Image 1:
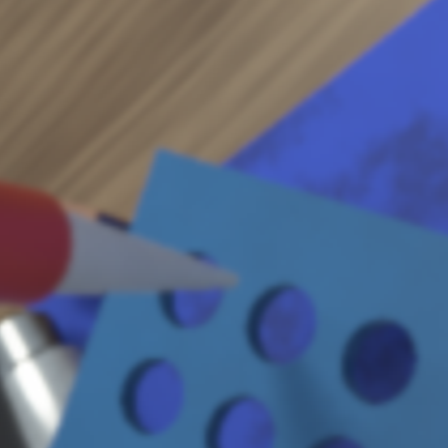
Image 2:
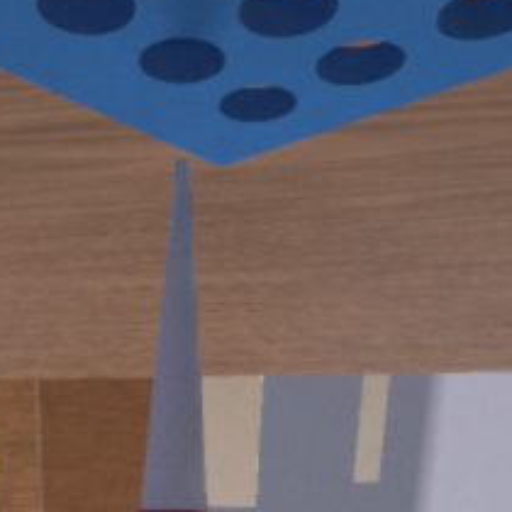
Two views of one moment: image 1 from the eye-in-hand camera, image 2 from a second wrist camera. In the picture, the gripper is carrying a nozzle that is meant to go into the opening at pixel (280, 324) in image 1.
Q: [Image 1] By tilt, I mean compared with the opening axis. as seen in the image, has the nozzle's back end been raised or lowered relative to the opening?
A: it's been lowered.
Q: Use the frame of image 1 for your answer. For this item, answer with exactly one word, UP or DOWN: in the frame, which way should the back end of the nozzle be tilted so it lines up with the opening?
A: UP
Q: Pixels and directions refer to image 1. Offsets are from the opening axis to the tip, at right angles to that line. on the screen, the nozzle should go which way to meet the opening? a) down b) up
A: a
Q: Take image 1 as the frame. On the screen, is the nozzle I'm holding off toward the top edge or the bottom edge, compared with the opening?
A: top
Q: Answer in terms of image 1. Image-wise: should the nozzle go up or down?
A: Down
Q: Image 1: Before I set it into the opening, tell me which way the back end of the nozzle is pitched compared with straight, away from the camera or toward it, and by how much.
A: Toward the camera by 5°
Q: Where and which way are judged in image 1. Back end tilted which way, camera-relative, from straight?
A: Toward the camera.
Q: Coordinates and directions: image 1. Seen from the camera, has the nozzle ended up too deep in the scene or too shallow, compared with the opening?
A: Too deep
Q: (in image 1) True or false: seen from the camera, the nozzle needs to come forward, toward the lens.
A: True
